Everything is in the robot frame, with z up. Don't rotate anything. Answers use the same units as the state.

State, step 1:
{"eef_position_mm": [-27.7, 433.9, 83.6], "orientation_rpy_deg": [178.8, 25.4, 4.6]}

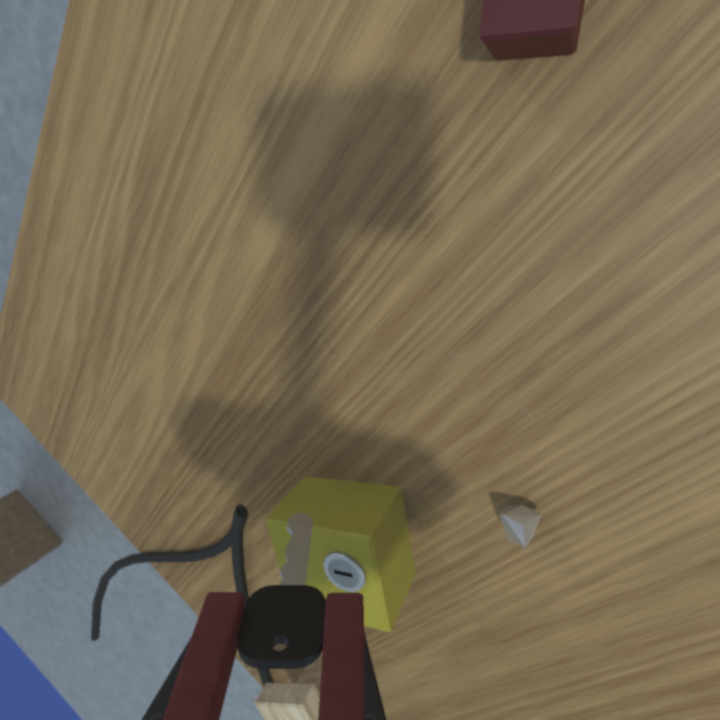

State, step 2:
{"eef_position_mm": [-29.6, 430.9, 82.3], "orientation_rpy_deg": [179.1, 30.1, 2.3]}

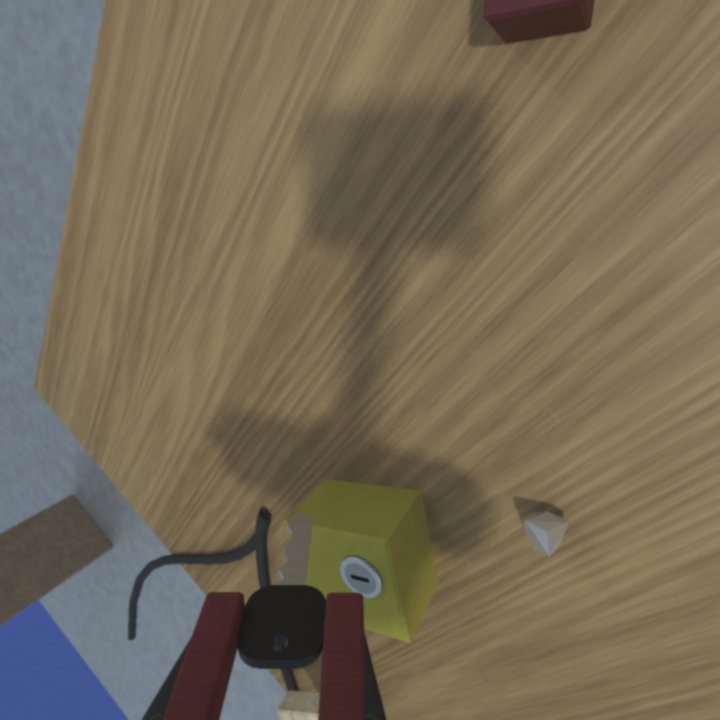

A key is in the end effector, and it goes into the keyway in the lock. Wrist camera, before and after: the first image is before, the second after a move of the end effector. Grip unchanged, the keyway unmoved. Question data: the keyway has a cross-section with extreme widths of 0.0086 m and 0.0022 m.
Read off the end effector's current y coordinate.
430.9 mm
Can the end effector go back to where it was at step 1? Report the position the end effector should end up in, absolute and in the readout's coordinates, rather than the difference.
[-27.7, 433.9, 83.6]
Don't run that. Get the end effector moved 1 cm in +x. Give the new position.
[-19.6, 430.9, 82.3]
